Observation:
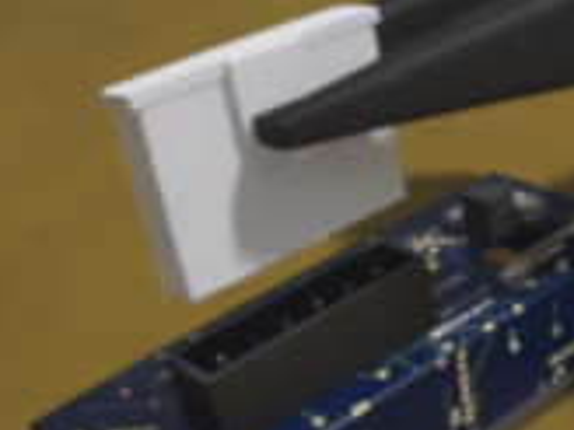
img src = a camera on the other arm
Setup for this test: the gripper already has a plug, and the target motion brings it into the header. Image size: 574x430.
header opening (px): (300, 303)
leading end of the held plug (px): (289, 242)
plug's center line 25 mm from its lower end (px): (249, 76)
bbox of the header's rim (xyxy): [175, 242, 417, 376]
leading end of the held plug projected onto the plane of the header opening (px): (301, 303)
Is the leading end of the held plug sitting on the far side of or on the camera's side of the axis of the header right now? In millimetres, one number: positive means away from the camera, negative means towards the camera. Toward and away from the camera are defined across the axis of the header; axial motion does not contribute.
-0.1
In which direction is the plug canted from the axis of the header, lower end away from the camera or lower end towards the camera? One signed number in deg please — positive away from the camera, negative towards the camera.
-6.4
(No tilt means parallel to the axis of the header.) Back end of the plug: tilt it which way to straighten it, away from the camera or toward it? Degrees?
Toward the camera, 6.4°
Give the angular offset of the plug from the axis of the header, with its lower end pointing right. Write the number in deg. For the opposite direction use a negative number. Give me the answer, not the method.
2.6
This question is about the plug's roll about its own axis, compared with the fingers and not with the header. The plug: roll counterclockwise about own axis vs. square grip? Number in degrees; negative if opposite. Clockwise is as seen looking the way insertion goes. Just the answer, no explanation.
8.2
